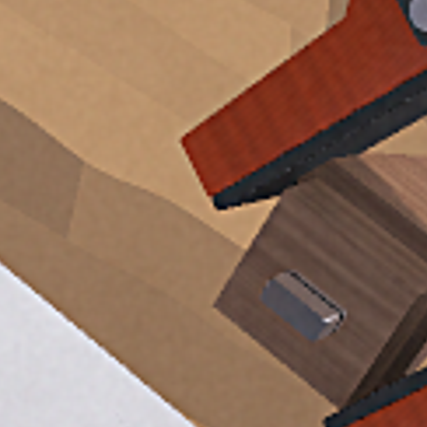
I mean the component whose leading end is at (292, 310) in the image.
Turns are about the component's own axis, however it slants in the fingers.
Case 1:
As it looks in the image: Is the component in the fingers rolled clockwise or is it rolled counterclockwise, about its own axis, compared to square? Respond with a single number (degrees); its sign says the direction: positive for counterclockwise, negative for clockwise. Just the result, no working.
+25.6
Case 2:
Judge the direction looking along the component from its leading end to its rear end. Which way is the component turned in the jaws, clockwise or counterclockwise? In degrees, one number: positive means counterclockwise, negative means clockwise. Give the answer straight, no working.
+25.6
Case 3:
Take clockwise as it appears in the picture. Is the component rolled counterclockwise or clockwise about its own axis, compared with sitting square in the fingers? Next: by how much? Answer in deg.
25.6 degrees counterclockwise
